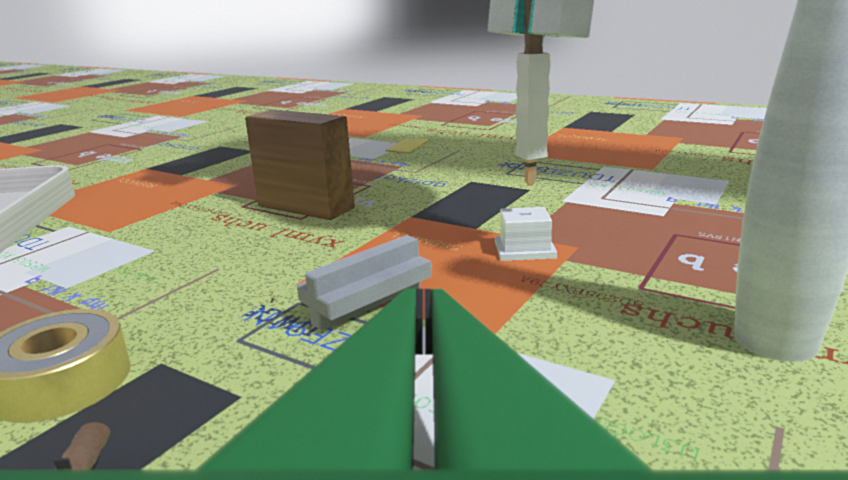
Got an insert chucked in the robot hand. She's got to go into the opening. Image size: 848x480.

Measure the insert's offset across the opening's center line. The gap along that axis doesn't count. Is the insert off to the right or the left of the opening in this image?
The right
